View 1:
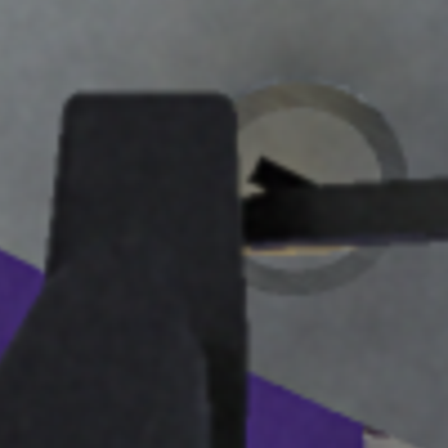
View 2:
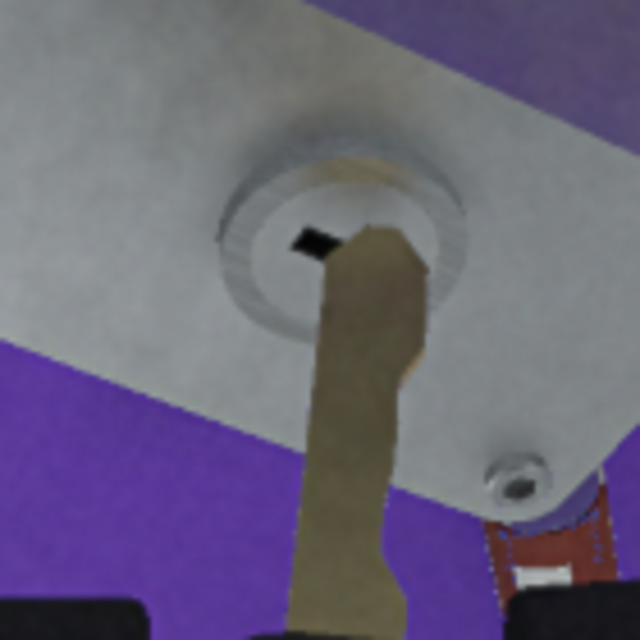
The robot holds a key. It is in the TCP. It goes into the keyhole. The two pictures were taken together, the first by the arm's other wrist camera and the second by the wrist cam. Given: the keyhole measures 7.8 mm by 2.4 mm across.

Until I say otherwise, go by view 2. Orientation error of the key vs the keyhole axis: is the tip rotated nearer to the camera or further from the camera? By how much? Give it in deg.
nearer, 14.0°

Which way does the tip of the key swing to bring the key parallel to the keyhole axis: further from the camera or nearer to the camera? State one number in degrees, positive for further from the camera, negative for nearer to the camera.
14.0

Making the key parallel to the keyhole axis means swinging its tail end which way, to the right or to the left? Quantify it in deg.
right, 11.1°

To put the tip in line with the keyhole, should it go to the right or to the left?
left

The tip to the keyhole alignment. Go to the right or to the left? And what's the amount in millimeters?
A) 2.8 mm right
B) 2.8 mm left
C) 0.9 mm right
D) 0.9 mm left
B

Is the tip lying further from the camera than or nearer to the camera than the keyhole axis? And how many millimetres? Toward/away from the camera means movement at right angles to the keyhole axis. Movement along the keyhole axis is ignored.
nearer, 3.4 mm

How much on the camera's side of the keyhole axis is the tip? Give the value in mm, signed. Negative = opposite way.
3.4

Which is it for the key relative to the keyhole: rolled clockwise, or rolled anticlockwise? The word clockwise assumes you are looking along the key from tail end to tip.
anticlockwise
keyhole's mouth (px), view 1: (297, 189)
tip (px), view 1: (272, 243)
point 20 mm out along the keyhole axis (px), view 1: (319, 249)
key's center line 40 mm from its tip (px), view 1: (413, 214)
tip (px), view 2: (381, 234)
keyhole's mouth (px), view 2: (344, 255)
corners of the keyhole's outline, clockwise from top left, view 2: (306, 224), (400, 263), (381, 286), (288, 247)
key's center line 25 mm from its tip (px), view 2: (352, 565)
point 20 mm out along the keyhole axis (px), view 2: (371, 462)
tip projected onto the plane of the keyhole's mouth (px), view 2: (378, 213)
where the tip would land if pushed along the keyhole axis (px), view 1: (271, 236)
